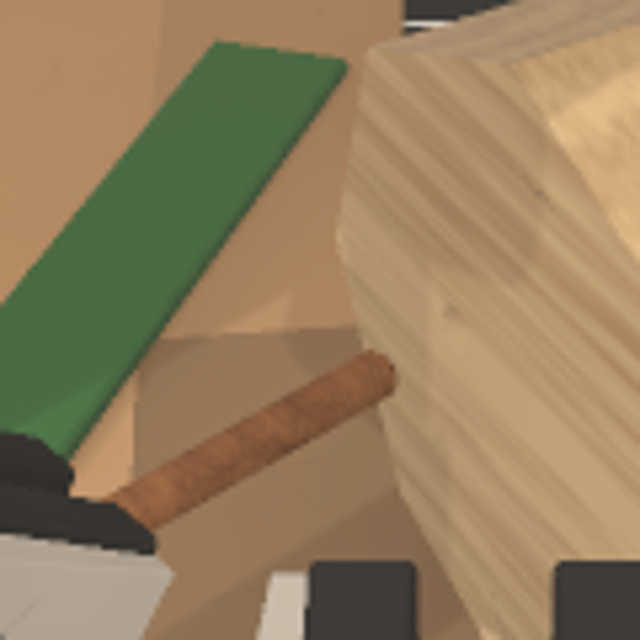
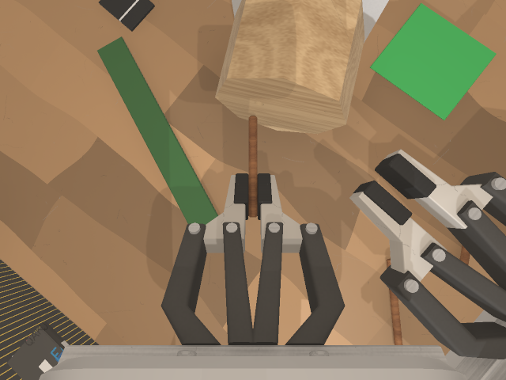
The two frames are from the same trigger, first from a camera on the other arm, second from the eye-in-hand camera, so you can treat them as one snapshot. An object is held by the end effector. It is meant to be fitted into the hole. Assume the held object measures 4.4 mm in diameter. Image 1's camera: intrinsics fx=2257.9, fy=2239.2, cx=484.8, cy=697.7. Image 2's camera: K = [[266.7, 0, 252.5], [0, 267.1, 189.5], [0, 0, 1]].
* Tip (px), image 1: (385, 369)
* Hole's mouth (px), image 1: (457, 330)
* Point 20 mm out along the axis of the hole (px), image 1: (249, 405)
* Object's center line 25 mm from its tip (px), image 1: (155, 499)
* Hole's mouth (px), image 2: (259, 103)
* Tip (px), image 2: (252, 116)
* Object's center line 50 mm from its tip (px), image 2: (252, 213)
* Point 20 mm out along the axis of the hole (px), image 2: (250, 141)
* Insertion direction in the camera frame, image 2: [0.23, -0.97, 0.06]
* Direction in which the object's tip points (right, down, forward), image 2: [0.00, -1.00, 0.07]
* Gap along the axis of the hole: 0.63 cm
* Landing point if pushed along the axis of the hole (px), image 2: (255, 105)
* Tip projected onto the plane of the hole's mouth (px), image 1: (448, 346)

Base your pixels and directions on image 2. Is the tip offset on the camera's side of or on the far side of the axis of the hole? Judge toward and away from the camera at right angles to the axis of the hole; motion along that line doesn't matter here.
Far side

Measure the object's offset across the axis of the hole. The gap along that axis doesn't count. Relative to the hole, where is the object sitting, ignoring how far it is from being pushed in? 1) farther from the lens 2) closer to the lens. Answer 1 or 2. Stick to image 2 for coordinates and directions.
1

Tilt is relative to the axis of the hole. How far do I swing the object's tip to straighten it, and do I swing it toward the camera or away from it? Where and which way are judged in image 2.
2°, toward the camera

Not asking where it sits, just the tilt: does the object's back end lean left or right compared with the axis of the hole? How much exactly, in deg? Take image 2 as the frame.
Right, 13°

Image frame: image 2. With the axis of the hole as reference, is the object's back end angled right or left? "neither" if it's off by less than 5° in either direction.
Right

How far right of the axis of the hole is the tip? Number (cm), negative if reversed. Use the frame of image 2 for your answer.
-0.15

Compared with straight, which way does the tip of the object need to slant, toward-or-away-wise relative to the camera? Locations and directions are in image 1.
Toward the camera
